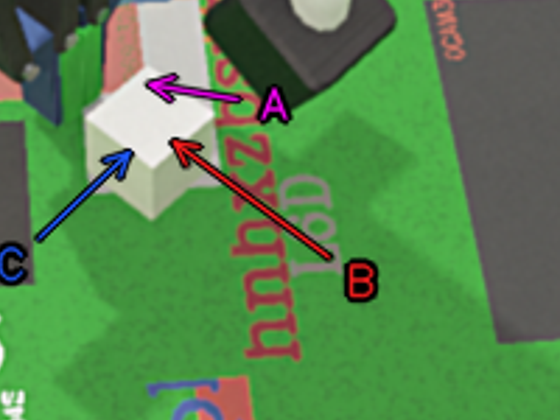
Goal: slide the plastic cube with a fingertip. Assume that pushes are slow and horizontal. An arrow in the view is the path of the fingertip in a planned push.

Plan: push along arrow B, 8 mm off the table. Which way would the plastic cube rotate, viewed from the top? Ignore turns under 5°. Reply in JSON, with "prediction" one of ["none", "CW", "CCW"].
{"prediction": "CCW"}
